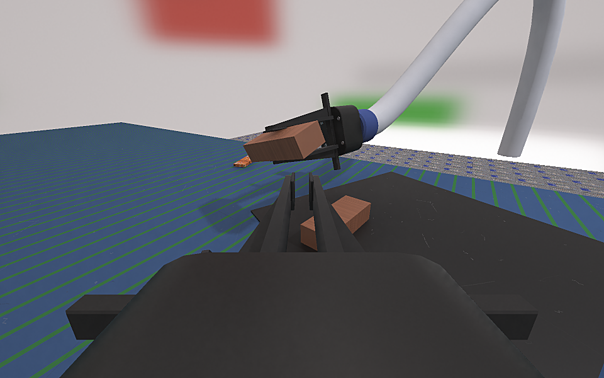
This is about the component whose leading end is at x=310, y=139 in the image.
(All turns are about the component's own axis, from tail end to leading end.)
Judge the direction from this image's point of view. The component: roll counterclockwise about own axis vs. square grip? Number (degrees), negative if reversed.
17.1
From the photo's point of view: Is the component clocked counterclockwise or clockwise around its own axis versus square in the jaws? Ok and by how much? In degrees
17.1° counterclockwise
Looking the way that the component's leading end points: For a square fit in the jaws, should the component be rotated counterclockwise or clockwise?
counterclockwise
